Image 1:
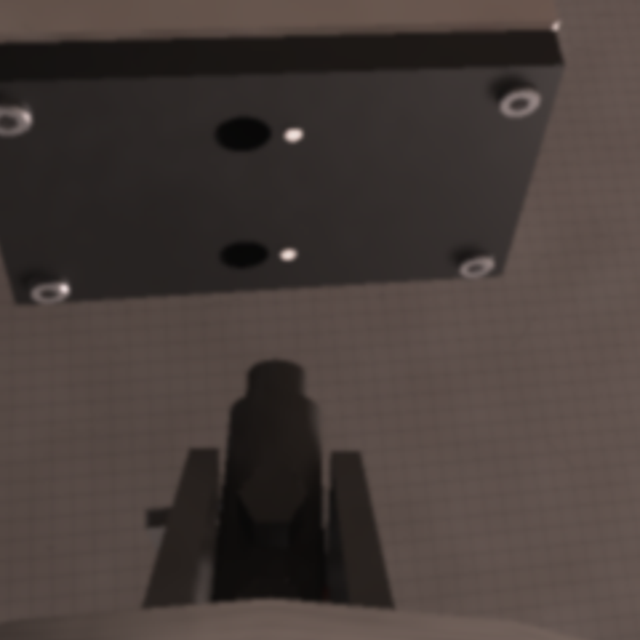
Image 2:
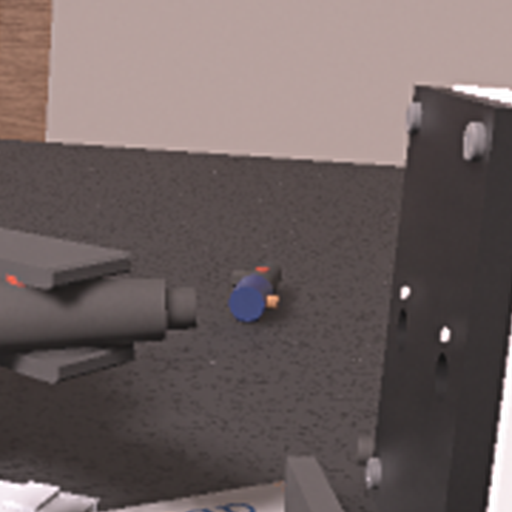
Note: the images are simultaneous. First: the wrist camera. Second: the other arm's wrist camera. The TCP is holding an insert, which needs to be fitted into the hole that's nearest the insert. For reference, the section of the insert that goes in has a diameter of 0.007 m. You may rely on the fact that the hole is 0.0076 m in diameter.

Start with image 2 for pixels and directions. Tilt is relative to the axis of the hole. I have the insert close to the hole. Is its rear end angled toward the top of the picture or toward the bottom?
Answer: Bottom
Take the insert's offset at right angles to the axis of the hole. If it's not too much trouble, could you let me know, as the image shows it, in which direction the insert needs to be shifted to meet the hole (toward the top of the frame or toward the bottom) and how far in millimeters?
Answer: Toward the bottom of the frame, 1.6 mm
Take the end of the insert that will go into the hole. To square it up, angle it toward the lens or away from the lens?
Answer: Away from the lens
